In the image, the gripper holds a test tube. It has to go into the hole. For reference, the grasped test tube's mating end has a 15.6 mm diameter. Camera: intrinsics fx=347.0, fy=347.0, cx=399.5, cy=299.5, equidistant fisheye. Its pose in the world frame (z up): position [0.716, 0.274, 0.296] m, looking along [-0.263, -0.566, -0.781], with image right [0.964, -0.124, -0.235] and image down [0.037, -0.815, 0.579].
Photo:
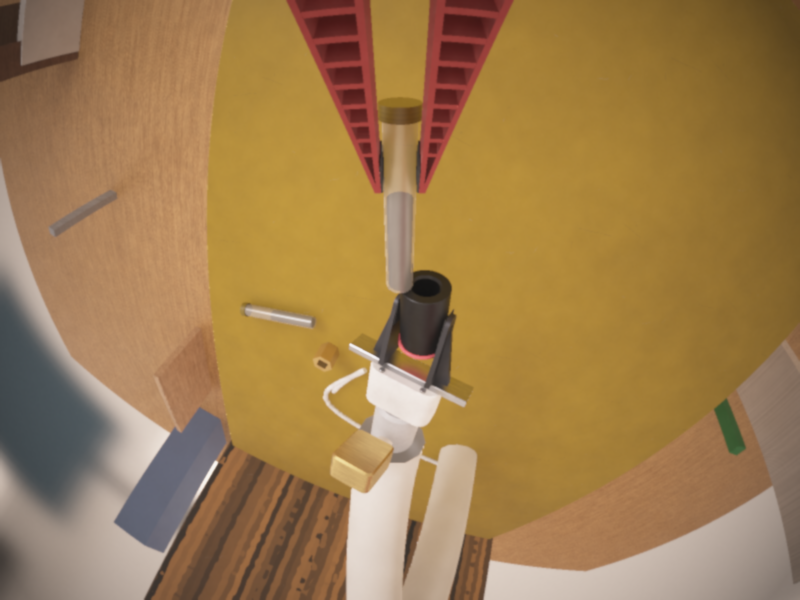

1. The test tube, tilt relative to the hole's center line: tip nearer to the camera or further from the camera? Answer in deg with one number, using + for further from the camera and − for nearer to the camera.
3
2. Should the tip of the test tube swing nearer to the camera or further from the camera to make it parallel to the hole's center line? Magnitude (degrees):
nearer, 3°
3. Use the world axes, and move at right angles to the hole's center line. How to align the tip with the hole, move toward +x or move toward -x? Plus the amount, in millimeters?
+x, 15 mm
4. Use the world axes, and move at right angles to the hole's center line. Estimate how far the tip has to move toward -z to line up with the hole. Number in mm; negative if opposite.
4
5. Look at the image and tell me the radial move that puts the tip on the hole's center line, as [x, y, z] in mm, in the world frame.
[15.5, -1.9, -4.2]
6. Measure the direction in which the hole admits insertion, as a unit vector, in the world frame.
[-0.16, -0.98, -0.12]
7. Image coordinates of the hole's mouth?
(426, 285)
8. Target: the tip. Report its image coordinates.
(399, 284)
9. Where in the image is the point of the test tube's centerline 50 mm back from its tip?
(399, 214)
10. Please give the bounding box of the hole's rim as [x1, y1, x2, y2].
[412, 276, 440, 295]
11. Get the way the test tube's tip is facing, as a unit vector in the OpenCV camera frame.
[0.00, 0.68, 0.73]
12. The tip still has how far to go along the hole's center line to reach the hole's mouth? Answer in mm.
1 mm
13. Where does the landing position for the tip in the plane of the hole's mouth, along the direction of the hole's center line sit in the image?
(399, 286)
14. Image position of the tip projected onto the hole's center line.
(426, 284)
